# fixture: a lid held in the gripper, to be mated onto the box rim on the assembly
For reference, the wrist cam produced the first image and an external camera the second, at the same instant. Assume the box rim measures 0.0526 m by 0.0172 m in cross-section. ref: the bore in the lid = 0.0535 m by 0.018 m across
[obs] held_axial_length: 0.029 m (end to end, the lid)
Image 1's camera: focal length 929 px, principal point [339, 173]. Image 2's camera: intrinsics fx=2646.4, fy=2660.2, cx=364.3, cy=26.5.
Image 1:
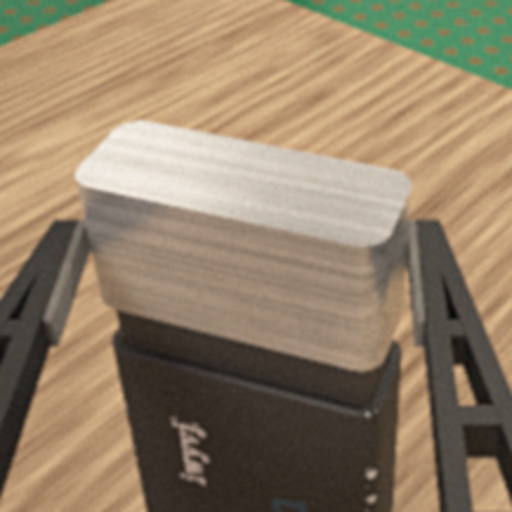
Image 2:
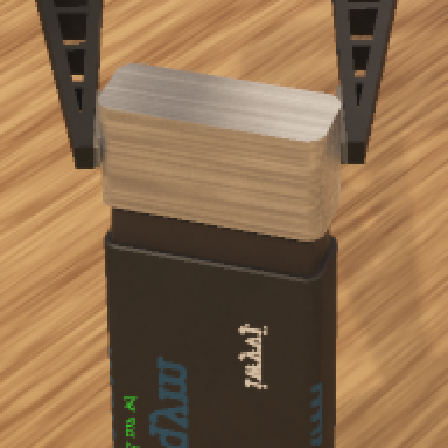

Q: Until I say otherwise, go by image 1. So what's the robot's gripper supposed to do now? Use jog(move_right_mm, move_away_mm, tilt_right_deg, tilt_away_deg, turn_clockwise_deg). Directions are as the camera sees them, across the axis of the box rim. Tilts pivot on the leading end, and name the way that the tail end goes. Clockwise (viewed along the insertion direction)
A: jog(0.2, -0.1, 0, 0, 0)
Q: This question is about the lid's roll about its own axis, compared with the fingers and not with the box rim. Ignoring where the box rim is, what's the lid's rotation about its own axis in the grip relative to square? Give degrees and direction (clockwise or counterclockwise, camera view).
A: 19° clockwise
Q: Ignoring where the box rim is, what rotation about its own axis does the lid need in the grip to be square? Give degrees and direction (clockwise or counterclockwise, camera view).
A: 19° counterclockwise
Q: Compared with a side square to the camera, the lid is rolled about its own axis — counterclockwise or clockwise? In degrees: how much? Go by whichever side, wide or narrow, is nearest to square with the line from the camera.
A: clockwise, 26°
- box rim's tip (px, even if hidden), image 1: [253, 306]
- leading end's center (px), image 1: [251, 300]
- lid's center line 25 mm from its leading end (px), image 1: [243, 195]
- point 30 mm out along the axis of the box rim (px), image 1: [243, 180]
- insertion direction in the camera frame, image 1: [0.00, 0.81, 0.59]
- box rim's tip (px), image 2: [220, 206]
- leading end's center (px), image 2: [221, 200]
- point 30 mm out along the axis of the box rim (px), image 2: [218, 103]
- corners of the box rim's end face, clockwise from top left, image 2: [130, 169], [333, 204], [313, 244], [107, 208]
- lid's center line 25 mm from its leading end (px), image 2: [219, 114]
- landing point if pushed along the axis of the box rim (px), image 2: [221, 206]
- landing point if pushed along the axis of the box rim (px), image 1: [252, 306]
